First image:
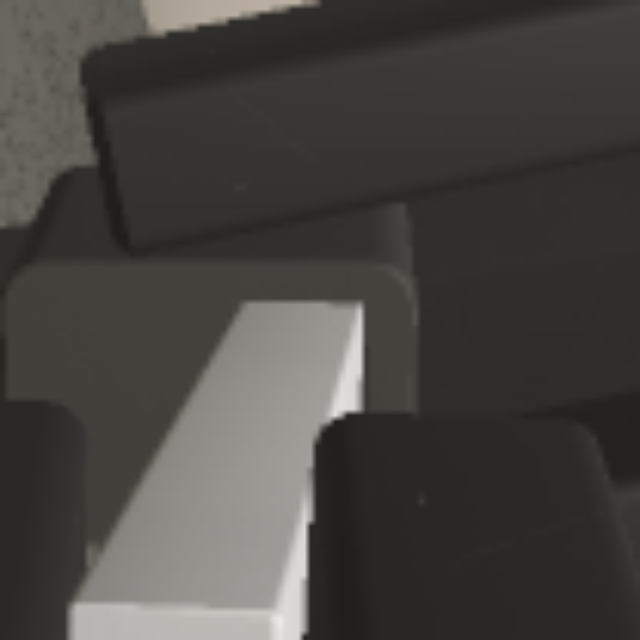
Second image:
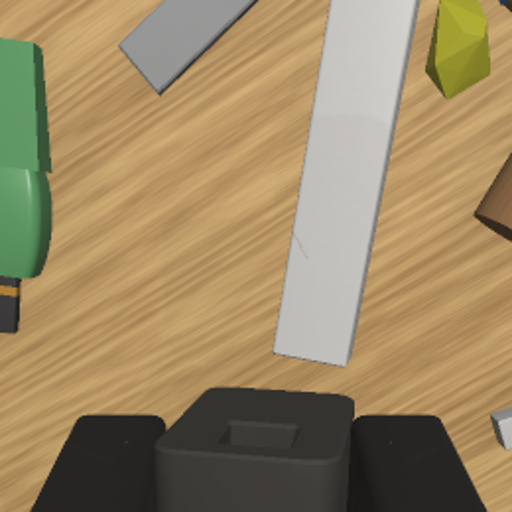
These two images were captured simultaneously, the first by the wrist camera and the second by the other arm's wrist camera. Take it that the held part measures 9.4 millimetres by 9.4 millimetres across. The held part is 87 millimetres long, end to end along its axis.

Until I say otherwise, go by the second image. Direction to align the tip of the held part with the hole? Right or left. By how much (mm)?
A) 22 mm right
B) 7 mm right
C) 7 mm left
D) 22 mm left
C
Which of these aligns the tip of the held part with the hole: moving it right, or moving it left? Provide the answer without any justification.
left
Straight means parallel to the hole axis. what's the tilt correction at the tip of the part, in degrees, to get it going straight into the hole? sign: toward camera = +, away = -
-2.0°
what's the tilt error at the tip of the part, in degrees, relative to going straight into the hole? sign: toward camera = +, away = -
+2.0°
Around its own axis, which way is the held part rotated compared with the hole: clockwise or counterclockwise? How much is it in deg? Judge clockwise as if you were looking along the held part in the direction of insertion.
clockwise, 1.3°
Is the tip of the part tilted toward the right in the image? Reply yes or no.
no
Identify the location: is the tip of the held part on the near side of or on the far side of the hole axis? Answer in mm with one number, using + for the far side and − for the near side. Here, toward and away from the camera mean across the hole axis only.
-1
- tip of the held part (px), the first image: (301, 362)
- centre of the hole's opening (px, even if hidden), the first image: (300, 402)
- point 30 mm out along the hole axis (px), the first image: (295, 536)
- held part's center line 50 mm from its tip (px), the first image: (244, 514)
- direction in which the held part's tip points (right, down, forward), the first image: [0.08, -0.22, 0.97]
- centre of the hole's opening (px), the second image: (258, 433)
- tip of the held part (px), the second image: (312, 355)
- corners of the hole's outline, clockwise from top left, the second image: (230, 421), (298, 426), (288, 447), (214, 442)
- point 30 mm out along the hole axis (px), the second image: (263, 200)
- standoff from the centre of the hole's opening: 11 mm
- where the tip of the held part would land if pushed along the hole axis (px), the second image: (309, 438)
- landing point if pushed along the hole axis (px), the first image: (302, 320)
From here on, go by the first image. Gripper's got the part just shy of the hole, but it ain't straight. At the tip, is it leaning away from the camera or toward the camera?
Away
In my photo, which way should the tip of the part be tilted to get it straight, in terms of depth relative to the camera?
Toward the camera
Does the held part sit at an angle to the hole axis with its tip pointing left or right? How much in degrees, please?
right, 3.3°
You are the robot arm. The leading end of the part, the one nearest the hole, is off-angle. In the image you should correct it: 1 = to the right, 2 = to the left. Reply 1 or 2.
2
